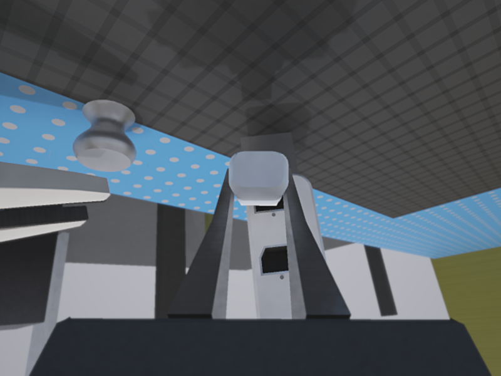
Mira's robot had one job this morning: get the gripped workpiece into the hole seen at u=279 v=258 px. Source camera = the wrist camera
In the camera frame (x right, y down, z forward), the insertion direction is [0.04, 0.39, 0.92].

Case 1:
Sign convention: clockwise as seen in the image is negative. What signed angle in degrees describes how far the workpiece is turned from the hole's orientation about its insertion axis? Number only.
-7
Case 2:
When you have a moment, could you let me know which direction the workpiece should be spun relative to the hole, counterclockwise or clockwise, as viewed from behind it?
Counterclockwise
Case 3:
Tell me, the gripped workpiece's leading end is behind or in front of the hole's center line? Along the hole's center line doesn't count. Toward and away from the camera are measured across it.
behind
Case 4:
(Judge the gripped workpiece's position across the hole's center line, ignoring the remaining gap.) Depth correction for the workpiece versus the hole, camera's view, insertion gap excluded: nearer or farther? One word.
nearer
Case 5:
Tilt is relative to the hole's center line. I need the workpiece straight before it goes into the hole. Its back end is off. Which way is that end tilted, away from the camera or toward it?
Toward the camera.
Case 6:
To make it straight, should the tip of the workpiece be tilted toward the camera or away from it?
The tip should be tilted 14° toward the camera.
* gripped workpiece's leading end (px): [258, 193]
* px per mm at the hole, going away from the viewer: 2.0
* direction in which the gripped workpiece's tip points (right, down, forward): [0.01, 0.16, 0.99]
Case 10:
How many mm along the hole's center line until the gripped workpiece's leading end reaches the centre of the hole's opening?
Can't tell exactly when looking along the axis: roughly 4 to 21 mm. A side view would settle it.
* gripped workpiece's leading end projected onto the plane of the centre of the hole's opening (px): [259, 200]
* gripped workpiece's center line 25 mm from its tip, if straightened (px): [257, 172]
